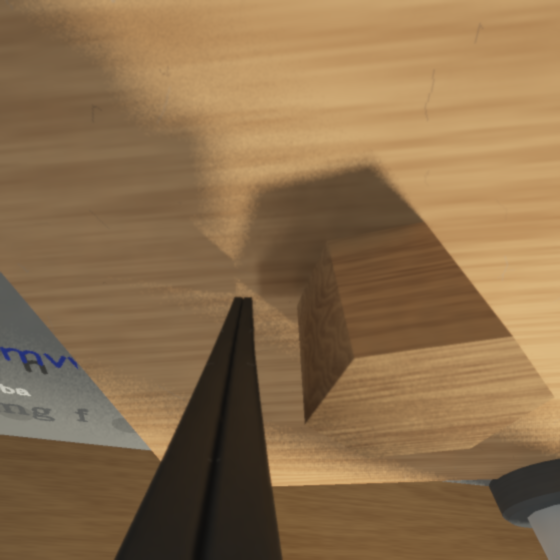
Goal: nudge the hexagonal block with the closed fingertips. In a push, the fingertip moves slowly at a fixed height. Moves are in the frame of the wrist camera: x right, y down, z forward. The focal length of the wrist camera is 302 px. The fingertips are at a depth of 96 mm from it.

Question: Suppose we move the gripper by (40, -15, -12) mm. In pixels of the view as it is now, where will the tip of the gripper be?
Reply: (385, 260)

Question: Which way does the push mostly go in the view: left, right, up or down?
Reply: right

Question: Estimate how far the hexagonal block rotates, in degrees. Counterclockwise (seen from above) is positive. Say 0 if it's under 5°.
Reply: -25
